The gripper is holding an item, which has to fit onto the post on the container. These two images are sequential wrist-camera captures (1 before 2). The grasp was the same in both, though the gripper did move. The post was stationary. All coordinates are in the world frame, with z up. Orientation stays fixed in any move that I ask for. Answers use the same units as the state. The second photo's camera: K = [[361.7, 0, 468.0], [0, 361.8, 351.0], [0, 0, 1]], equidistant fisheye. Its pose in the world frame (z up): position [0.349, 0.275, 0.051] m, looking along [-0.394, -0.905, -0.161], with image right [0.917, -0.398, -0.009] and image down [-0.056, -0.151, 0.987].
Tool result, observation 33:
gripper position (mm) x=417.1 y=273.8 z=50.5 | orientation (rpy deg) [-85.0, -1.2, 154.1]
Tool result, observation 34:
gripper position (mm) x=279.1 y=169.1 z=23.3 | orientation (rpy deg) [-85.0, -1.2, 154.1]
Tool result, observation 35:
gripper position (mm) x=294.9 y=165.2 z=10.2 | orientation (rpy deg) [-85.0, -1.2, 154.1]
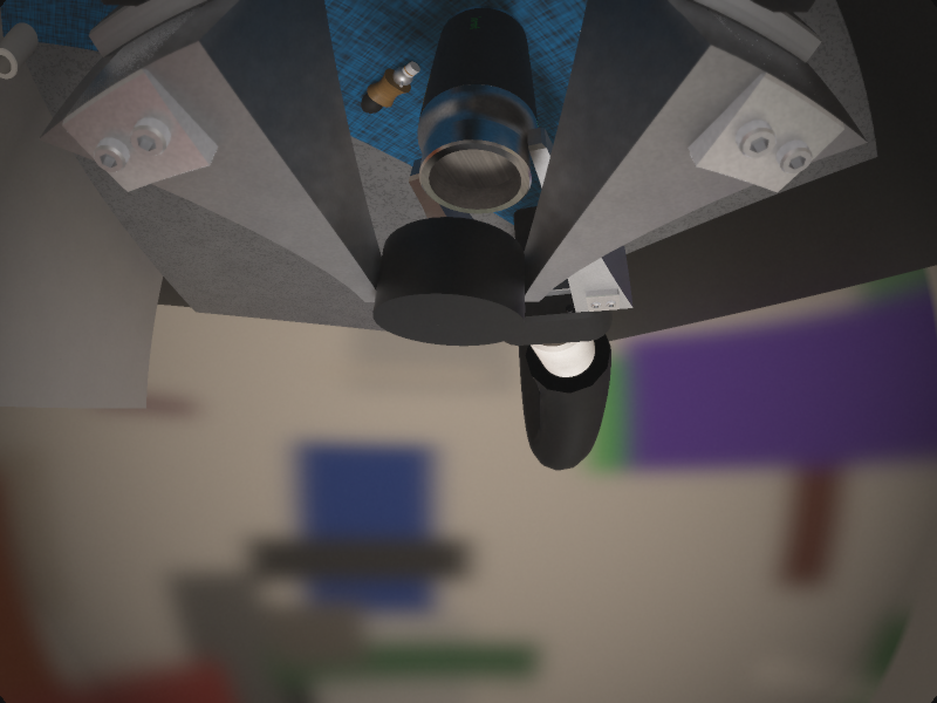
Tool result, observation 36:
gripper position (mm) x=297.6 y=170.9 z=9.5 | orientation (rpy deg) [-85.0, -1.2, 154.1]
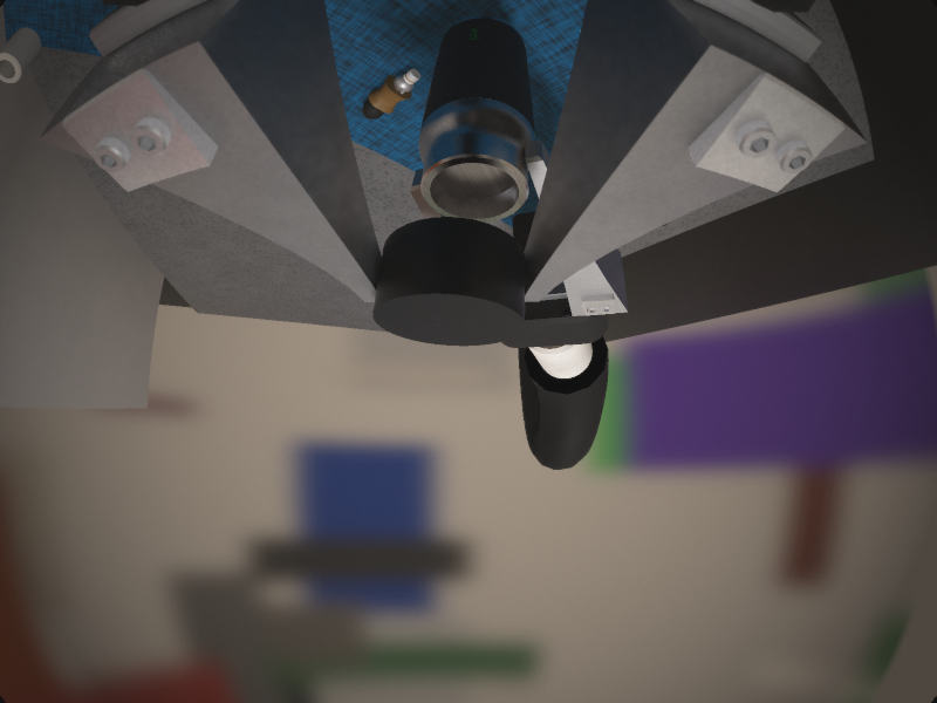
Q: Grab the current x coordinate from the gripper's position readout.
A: 297.6 mm
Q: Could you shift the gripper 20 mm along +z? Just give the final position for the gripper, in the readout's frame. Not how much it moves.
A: x=297.6 y=170.9 z=29.5
